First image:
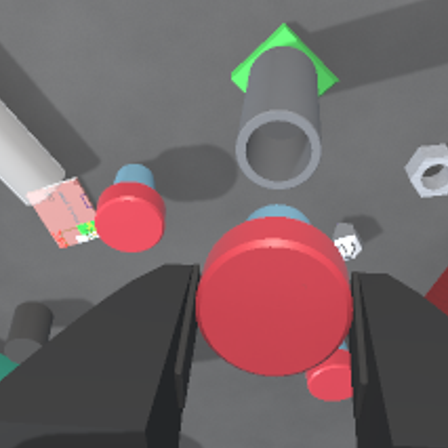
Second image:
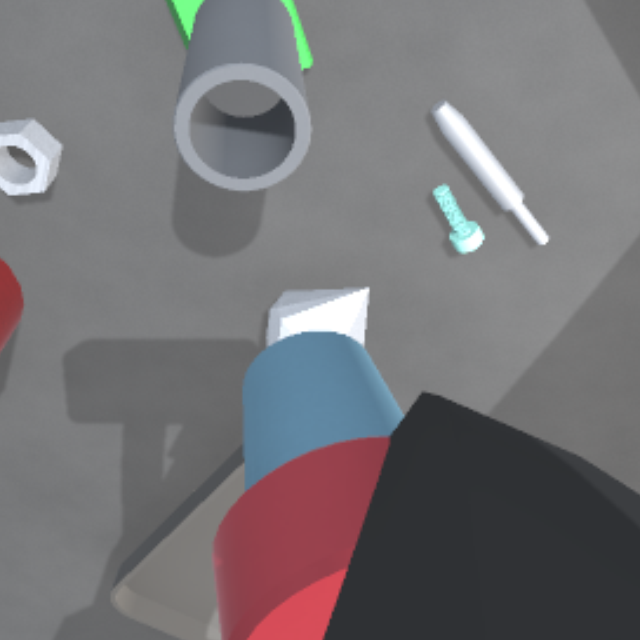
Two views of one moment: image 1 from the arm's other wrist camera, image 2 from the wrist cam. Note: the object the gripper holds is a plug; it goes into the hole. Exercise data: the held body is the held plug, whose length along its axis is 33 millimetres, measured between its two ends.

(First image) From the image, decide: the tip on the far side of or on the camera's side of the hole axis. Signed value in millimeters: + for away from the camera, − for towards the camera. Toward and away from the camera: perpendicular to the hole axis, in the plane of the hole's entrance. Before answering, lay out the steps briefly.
The first image: tip at (277, 239), hole at (278, 151)
The second image: tip at (308, 380), hole at (242, 131)
Let g be the gap along the axis, d the offset away from the first image's camera, and s the offset to the right in the first image
s ≈ 0.9 mm
In the first image it looks 18.8 mm out along the axis: 0.41 g + 0.91 d = 18.8
In the second image it looks 30.2 mm out along the axis: 0.39 g - 0.37 d + 0.85 s = 30.2
Solving: g = 66.6 mm, d = -9.3 mm
Final answer: -9.3
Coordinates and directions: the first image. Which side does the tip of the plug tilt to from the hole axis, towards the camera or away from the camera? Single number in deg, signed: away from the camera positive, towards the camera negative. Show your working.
Tip at (277, 239)
30 mm back along its center line: (273, 304)
If it were straight, that would be at (273, 324)
The difference has a component of 19.0 px towards the camera
At about 4.35 px/mm, that's 19.0 / 4.35 = 4.4 mm
Its tail end leans asin(4.4 / 30) = 8° that way, so its tip points away from the camera
Final answer: 8
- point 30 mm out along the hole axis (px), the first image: (275, 198)
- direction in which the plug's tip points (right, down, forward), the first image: [0.08, -0.44, 0.89]
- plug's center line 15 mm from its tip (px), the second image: (335, 477)
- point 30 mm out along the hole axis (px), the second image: (241, 204)
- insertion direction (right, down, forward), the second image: [-0.11, -0.52, 0.85]
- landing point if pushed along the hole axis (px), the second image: (285, 154)
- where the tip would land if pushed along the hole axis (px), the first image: (283, 122)
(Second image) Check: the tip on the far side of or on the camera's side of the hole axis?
far side
